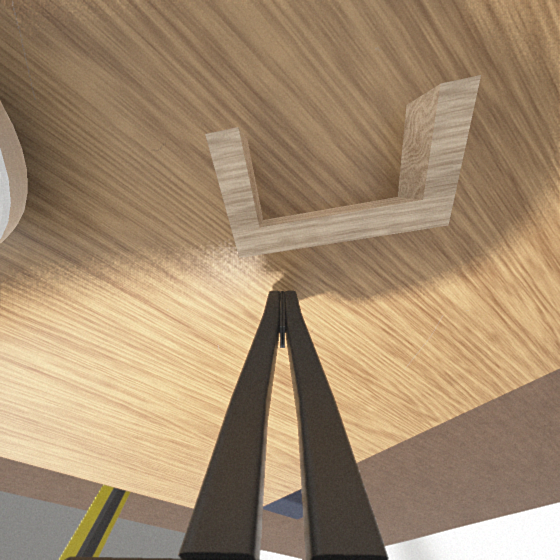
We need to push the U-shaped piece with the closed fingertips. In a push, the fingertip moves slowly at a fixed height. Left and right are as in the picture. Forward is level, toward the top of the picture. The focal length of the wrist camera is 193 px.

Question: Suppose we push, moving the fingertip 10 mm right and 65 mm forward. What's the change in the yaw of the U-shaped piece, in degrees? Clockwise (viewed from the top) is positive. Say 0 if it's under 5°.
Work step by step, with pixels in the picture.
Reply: The push goes from [282, 300] to [298, 211].
In the picture, it goes mostly up.
The center of mass is at [332, 201].
The push's line passes left of the center of mass.
Pushing up, left of the center of mass, turns it clockwise.
Answer: 17
